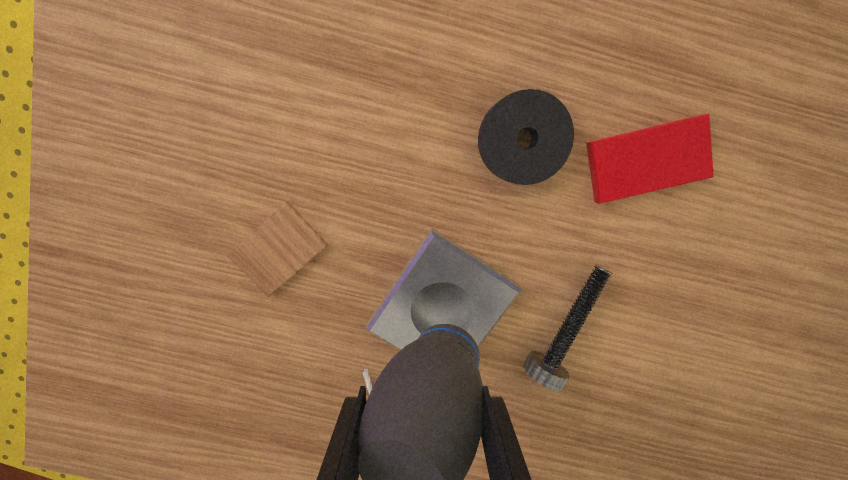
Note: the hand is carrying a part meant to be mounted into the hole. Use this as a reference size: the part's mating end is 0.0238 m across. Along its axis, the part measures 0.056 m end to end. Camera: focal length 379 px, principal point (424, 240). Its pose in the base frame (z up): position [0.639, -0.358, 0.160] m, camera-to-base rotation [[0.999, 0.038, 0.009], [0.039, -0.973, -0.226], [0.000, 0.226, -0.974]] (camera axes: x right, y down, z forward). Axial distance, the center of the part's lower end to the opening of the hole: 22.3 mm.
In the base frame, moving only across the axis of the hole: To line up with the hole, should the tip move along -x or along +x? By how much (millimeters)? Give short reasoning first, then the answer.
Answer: Move right ≈ -0.8 mm, along [0.99, 0.16, 0.00]
Move farther from the camera ≈ -5.2 mm, along [0.16, -0.99, 0.00]
x: -0.8 × 0.99 + -5.2 × 0.16 = -1.6 mm
Answer: 1.6 mm -x
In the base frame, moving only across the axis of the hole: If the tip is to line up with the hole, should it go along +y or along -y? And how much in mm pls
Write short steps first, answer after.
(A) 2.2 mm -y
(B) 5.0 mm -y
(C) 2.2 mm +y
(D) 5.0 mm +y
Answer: Move right ≈ -0.8 mm, along [0.99, 0.16, 0.00]
Move farther from the camera ≈ -5.2 mm, along [0.16, -0.99, 0.00]
y: -0.8 × 0.16 + -5.2 × -0.99 = 5.0 mm
Answer: D
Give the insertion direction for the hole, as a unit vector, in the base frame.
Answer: [0.00, 0.00, -1.00]
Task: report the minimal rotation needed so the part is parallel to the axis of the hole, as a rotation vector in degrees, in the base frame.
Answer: [-4, 15, 0]
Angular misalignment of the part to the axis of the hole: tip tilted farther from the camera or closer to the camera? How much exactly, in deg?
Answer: 1 degree closer
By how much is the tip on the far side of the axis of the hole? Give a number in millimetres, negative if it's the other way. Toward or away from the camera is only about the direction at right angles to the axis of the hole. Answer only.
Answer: 5.2
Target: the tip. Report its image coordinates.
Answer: (448, 349)
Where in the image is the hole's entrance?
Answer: (442, 312)
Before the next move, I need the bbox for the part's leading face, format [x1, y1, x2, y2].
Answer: [421, 324, 477, 374]
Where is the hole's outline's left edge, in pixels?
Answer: (411, 315)
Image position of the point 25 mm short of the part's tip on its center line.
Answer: (432, 393)
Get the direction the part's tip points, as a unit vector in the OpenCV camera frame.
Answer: [0.26, -0.27, 0.93]
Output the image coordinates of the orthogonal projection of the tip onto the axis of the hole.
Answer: (445, 337)
